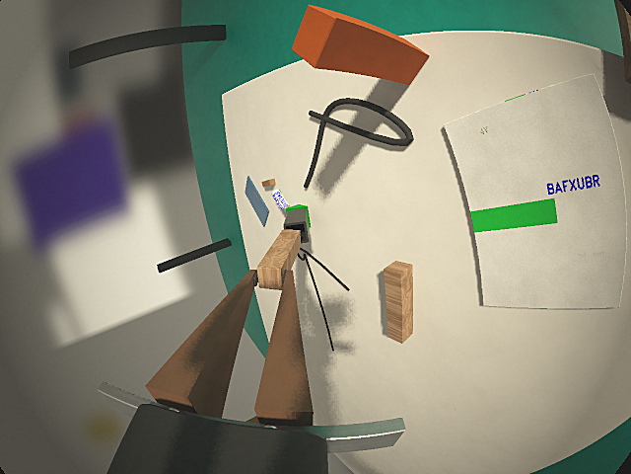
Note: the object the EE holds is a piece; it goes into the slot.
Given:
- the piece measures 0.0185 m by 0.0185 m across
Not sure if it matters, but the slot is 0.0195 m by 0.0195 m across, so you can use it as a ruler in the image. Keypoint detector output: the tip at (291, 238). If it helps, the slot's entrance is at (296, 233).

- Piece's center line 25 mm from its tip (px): (286, 248)
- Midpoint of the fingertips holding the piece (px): (272, 273)
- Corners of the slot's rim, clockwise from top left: (285, 226), (303, 223), (306, 240), (288, 242)
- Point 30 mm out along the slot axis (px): (294, 244)
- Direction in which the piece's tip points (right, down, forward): [0.14, -0.37, 0.92]

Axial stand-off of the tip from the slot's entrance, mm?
Can't tell exactly from this far: probably 0 to 20 mm. A closer look would help.
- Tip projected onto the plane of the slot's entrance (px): (292, 234)

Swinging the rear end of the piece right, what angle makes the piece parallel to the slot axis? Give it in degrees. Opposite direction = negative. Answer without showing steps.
8

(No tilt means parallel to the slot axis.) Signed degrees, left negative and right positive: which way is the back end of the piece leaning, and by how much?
-8°

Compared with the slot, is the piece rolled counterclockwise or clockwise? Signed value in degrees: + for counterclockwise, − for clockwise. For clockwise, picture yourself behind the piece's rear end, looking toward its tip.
-8

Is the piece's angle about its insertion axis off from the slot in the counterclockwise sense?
No.

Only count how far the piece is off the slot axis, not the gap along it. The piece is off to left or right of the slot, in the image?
Left

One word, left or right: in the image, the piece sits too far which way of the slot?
left

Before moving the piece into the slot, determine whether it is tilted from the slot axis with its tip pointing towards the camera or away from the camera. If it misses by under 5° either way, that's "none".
none

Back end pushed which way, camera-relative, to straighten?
Toward the camera.
